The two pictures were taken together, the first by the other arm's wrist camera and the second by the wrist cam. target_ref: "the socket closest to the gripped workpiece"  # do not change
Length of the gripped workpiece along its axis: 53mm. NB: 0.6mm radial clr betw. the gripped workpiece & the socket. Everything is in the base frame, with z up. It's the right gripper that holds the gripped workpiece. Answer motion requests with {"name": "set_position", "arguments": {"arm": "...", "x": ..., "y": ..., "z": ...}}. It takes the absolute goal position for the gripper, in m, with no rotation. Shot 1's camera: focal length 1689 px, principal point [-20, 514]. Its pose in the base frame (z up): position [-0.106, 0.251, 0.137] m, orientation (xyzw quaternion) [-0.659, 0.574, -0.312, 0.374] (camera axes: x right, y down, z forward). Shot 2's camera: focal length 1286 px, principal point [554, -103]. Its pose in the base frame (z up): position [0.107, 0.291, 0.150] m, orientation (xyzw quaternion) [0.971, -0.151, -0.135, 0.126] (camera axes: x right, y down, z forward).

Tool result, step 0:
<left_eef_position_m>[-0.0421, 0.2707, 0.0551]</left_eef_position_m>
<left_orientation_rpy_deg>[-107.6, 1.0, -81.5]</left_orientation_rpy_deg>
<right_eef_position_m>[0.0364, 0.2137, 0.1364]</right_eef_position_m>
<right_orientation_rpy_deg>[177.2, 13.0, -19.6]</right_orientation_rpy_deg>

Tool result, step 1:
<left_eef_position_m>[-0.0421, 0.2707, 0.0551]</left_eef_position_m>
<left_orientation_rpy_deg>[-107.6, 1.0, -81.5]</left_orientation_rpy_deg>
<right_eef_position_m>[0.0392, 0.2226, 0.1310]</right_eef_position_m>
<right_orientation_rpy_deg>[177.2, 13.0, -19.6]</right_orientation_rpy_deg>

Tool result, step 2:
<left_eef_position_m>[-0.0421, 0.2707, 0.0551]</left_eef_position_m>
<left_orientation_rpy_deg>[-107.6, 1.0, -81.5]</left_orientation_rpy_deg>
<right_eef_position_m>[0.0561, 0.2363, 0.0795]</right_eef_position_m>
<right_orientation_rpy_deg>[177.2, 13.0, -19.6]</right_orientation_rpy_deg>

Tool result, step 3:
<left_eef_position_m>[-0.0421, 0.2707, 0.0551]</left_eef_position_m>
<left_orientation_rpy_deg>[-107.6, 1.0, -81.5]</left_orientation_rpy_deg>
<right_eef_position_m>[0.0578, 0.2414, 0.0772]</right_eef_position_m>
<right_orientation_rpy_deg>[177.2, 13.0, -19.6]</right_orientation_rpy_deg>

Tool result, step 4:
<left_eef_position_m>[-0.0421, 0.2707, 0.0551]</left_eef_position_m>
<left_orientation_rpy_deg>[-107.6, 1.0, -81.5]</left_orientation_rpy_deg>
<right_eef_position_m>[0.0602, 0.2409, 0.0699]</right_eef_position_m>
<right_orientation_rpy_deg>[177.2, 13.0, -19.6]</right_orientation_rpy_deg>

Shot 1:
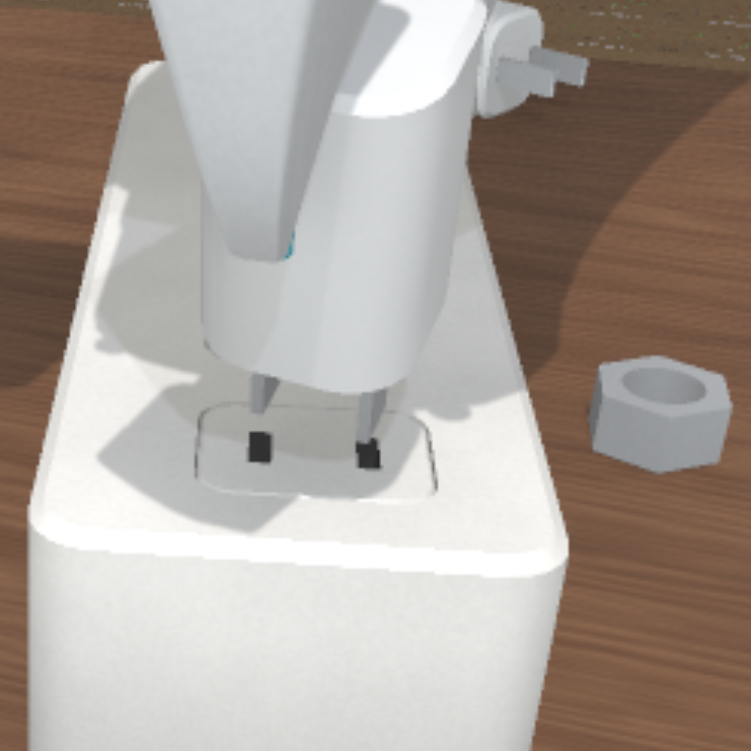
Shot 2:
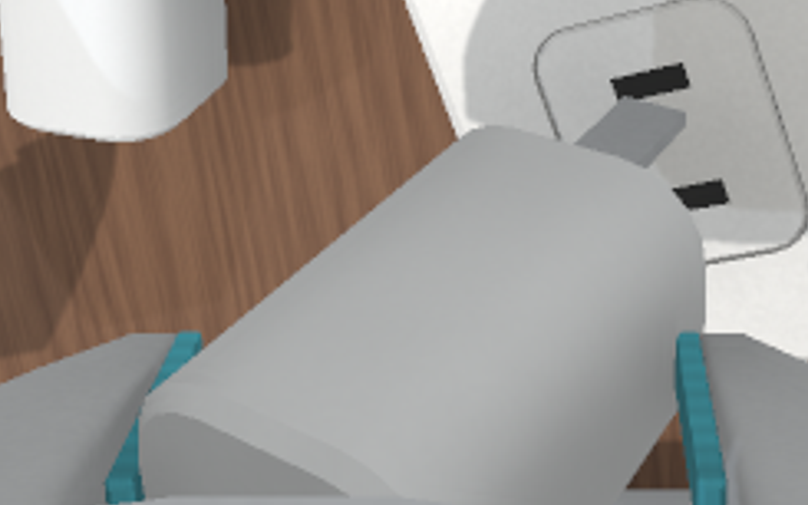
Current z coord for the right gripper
0.0699 m
